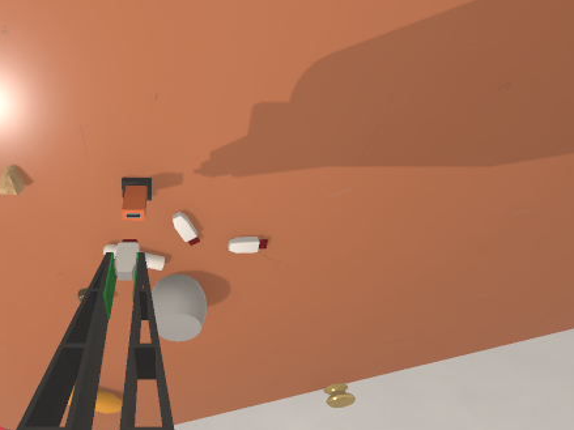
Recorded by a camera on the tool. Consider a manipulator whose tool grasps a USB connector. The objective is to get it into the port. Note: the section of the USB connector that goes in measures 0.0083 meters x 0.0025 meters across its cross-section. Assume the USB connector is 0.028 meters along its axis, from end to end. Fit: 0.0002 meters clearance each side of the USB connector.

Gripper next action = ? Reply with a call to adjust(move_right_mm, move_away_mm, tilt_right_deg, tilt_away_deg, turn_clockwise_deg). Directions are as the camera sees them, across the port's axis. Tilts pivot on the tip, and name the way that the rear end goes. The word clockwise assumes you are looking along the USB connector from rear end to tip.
adjust(0.0, 0.0, 0, 3, 1)

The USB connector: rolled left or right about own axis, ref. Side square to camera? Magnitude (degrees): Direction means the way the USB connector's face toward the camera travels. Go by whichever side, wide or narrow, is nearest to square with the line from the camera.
Left, 11.0°

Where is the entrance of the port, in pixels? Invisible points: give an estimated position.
(133, 215)

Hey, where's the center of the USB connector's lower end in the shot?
(129, 241)

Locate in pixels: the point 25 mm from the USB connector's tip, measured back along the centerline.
(125, 271)

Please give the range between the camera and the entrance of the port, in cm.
17.6 cm

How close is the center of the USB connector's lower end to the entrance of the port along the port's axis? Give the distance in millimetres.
24.1 mm

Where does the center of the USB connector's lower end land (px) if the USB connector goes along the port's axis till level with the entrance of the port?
(133, 215)
